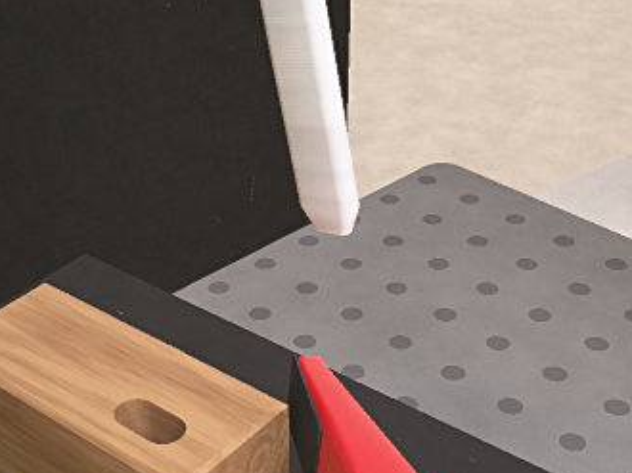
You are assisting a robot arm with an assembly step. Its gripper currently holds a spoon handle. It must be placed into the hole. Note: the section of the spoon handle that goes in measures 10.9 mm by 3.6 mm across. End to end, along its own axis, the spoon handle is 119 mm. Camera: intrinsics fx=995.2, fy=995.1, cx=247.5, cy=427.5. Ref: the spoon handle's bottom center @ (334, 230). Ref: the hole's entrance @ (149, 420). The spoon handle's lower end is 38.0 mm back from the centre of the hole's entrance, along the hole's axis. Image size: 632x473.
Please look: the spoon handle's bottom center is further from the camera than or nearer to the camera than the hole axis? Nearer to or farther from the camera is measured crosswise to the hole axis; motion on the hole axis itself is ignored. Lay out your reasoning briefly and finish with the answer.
Bottom at (334, 230), hole at (149, 420)
Gap along the axis ≈ 38.0 mm
Pushed straight in, it lands at (330, 420)
Its miss has a component of 10.6 px nearer to the camera
Scale that way ≈ 3.75 px/mm
Offset = 10.6 / 3.75 = 2.8 mm
=> nearer
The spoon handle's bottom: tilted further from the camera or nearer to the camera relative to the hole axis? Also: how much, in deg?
nearer, 11°
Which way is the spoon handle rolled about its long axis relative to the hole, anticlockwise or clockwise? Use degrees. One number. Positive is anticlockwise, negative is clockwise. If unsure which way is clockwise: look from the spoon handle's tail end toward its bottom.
-7
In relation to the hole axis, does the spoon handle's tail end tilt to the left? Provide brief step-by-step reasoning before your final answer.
Bottom at (334, 230)
20 mm back along its center line: (309, 96)
If it were straight, that would be at (336, 102)
The difference has a component of 24.1 px to the left
At about 7.22 px/mm, that's 24.1 / 7.22 = 3.3 mm
Its tail end leans asin(3.3 / 20) = 9° that way, so its bottom points to the right
=> yes
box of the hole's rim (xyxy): [113, 398, 186, 444]
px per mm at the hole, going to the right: 5.6
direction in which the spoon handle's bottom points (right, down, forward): [0.22, 0.84, 0.50]
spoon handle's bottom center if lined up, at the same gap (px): (122, 233)
